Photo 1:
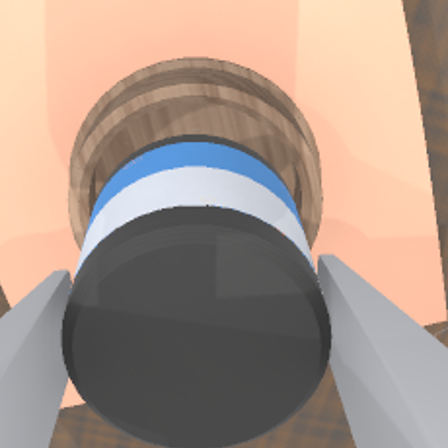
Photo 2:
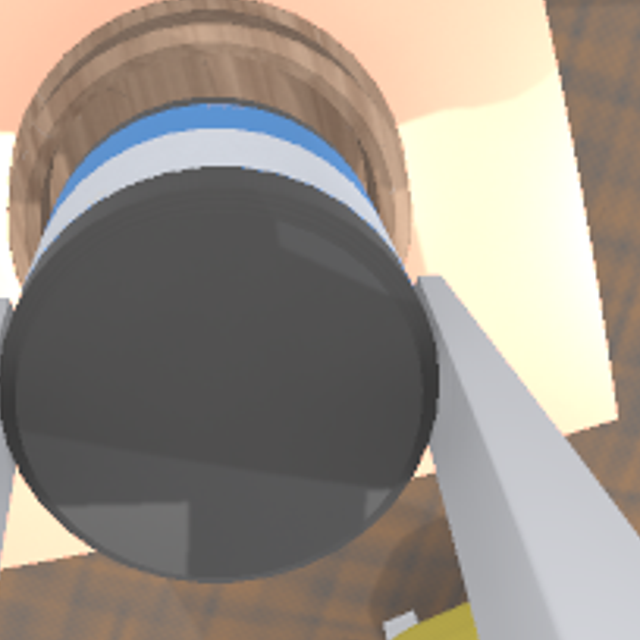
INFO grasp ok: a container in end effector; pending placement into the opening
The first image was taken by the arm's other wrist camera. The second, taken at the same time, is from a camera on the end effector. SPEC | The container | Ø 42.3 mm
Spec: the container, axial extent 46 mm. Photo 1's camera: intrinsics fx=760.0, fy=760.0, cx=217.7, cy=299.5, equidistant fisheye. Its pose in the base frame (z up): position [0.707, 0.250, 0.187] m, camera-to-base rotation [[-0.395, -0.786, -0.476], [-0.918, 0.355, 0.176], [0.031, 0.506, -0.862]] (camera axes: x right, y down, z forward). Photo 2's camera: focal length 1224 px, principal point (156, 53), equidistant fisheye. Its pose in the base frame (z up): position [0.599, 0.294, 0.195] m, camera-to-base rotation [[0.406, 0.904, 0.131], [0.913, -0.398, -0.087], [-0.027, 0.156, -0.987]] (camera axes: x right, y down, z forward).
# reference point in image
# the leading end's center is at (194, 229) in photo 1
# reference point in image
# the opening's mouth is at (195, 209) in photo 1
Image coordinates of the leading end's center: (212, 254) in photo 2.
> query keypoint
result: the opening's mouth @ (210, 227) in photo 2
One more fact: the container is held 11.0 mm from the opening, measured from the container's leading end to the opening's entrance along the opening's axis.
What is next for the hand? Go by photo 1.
It's lined up and straight, so push it straight in.
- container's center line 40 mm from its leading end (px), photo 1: (196, 335)
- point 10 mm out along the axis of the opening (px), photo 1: (195, 228)
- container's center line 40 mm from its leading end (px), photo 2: (218, 382)
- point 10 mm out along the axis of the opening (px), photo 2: (211, 249)
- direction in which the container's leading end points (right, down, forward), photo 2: [0.03, -0.16, 0.99]
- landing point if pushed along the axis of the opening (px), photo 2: (211, 229)
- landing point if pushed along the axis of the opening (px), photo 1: (194, 207)
